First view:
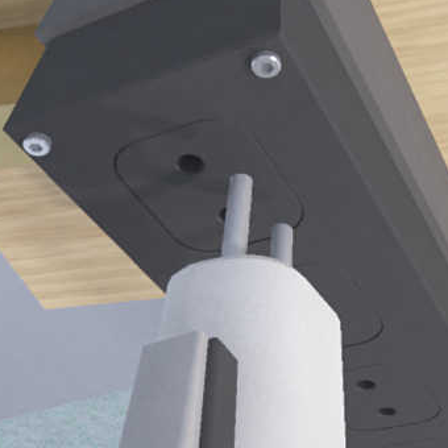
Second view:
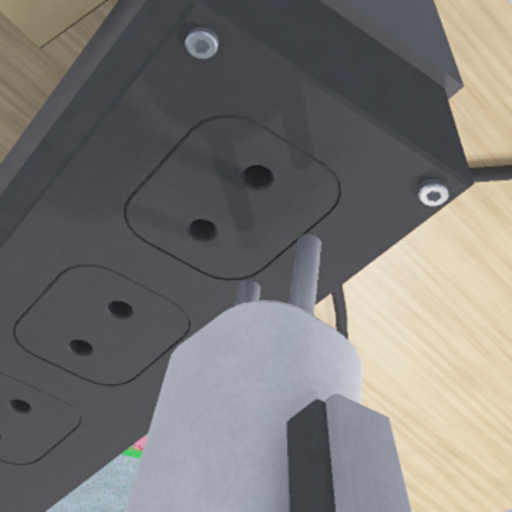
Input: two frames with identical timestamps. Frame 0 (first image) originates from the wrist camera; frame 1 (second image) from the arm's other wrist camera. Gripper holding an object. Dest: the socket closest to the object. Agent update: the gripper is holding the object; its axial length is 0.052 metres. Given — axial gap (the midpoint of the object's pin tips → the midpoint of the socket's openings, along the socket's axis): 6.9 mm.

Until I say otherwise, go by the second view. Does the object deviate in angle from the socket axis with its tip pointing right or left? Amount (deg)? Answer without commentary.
right, 5°
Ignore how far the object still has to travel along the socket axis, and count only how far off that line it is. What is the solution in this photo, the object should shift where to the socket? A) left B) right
A
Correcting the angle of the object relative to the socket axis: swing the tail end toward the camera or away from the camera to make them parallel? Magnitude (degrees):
toward, 1°
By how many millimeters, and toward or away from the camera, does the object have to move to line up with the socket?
6.7 mm toward the camera.
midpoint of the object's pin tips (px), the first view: [262, 203]
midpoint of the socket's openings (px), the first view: [211, 191]
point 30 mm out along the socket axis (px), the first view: [193, 336]
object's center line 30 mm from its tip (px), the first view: [251, 372]
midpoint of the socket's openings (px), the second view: [229, 204]
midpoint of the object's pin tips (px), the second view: [278, 263]
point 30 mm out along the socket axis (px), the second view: [206, 352]
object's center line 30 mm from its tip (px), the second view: [251, 431]
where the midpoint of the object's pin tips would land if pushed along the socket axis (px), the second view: [280, 234]
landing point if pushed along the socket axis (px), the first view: [263, 176]
